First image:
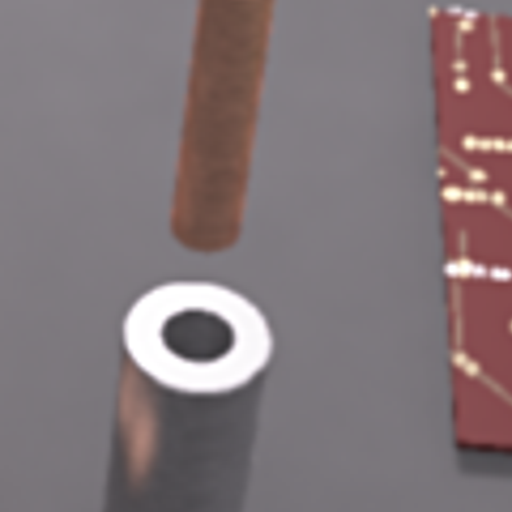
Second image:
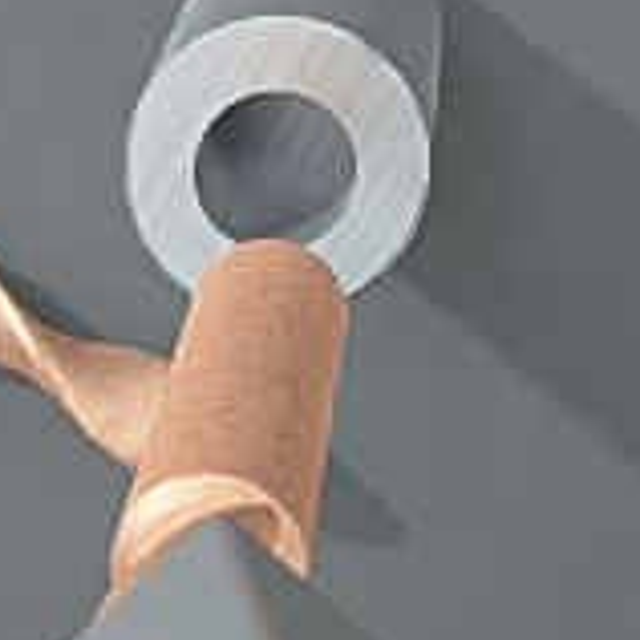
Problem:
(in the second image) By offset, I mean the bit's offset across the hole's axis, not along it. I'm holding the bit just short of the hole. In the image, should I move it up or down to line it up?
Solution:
up
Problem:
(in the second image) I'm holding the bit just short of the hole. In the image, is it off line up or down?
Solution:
down
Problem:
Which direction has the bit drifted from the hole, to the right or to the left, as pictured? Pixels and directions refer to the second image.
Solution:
It has drifted to the right.
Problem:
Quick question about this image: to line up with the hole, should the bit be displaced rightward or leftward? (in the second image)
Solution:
It should be displaced leftward.
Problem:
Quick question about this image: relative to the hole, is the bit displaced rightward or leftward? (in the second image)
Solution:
It's displaced rightward.
